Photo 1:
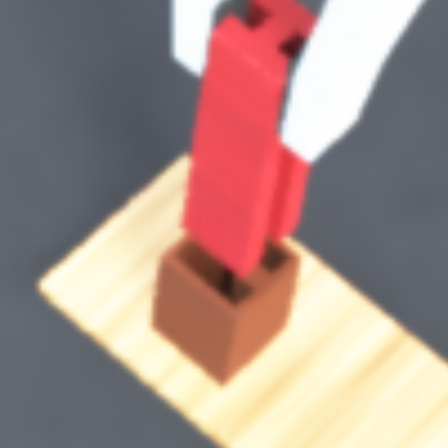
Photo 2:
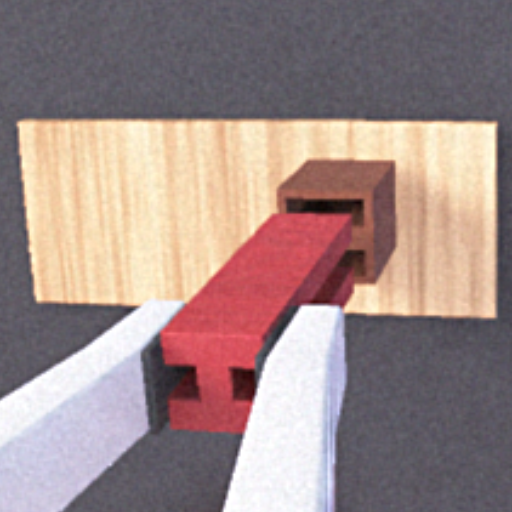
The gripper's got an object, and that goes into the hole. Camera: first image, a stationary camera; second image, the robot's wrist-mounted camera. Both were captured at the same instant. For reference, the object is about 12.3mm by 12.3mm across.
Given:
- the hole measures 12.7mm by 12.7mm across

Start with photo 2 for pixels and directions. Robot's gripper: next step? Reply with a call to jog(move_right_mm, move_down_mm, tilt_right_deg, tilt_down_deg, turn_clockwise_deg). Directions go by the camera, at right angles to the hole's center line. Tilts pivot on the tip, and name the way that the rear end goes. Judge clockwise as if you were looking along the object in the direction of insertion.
jog(0.1, 0.0, 0, 0, 0)
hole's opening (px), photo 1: (231, 256)
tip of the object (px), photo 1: (237, 228)
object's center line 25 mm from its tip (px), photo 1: (254, 136)
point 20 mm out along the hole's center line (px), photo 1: (245, 185)
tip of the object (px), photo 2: (313, 252)
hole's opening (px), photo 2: (325, 237)
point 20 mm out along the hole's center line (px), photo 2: (295, 277)
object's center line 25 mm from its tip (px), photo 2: (271, 307)
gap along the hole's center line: 8.1 mm
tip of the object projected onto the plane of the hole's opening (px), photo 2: (325, 237)
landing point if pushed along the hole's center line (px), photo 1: (232, 256)
